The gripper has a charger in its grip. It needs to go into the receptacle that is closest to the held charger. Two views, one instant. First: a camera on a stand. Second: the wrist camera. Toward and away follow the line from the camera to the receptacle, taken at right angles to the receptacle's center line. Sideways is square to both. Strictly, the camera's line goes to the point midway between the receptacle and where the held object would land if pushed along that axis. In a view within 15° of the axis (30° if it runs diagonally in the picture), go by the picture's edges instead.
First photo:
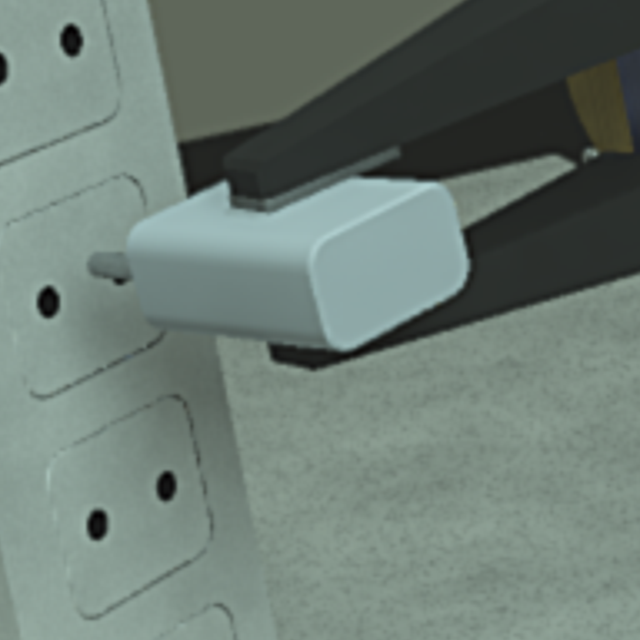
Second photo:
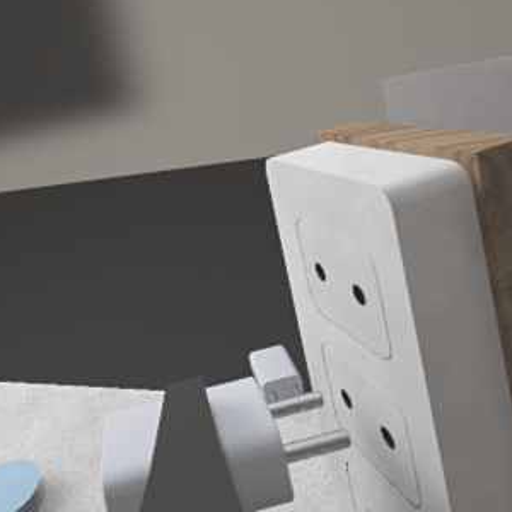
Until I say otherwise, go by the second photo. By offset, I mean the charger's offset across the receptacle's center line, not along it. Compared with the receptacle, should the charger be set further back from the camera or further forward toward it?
Further back
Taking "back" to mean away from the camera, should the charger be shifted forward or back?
back
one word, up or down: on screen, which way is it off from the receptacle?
up
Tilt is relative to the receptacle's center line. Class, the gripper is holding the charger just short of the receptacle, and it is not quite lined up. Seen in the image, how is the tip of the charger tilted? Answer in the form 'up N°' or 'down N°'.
down 7°
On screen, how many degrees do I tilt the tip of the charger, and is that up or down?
7°, up
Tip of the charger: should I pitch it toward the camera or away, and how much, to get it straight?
Away, 8°
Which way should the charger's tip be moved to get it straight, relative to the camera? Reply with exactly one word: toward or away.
away
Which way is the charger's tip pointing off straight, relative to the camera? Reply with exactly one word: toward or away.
toward
